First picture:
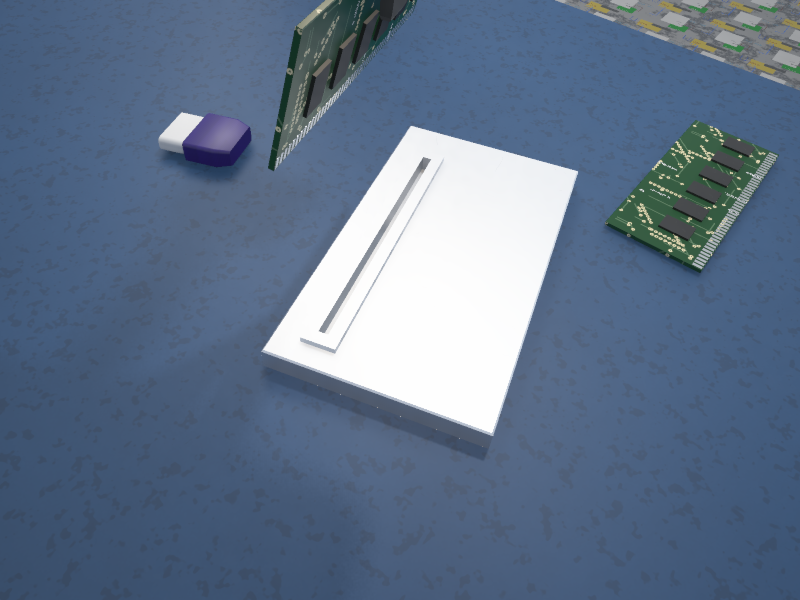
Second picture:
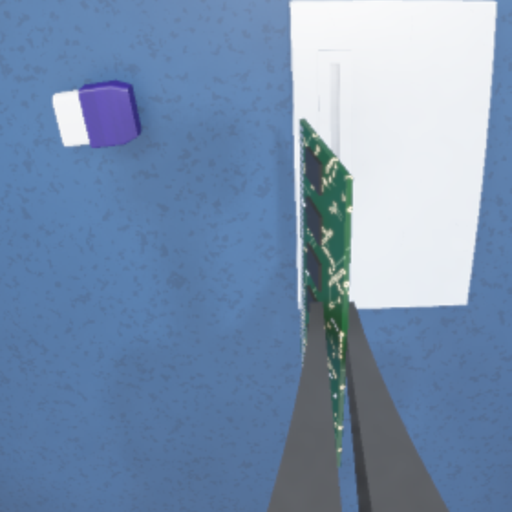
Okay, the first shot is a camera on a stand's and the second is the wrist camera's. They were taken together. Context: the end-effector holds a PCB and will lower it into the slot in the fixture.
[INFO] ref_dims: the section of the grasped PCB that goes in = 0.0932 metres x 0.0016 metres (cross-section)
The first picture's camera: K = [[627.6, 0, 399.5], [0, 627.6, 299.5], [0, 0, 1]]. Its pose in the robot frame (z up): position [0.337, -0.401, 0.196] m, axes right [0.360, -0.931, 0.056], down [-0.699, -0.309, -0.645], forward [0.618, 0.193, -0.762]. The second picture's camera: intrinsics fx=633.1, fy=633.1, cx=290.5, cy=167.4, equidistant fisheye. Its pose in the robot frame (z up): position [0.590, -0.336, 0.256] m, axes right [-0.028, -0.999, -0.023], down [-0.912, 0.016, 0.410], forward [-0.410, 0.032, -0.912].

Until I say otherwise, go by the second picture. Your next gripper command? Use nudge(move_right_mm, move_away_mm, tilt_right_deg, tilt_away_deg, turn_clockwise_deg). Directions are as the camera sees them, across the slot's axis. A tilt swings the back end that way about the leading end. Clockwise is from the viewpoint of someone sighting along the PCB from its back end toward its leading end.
nudge(11.7, 1.0, -15, 0, -1)
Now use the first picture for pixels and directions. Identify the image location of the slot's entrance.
(382, 233)
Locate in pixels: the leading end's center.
(351, 78)
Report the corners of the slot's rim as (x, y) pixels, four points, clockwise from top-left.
(422, 157), (430, 160), (329, 333), (319, 329)
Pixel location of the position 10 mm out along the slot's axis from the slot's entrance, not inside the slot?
(383, 212)
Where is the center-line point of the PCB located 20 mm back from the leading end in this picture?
(370, 16)
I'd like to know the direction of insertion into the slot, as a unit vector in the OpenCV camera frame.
[-0.06, 0.65, 0.76]
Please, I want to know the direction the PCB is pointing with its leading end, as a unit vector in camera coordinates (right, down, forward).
[-0.30, 0.54, 0.79]
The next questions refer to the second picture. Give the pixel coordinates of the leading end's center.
(303, 267)
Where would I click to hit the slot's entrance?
(335, 186)
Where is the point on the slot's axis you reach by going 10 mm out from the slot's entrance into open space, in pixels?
(336, 198)
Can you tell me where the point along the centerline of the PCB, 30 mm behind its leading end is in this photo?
(333, 328)
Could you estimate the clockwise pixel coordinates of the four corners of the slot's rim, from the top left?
(330, 64), (339, 64), (338, 288), (330, 288)
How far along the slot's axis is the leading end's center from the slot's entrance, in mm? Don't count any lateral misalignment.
56.1 mm
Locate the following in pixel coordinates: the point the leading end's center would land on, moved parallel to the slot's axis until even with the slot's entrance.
(303, 185)
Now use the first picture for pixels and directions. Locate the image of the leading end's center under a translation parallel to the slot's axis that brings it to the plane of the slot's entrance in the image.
(352, 223)
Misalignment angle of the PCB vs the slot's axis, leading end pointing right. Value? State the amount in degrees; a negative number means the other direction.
-14
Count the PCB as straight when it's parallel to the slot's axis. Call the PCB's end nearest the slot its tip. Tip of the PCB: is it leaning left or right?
Left.
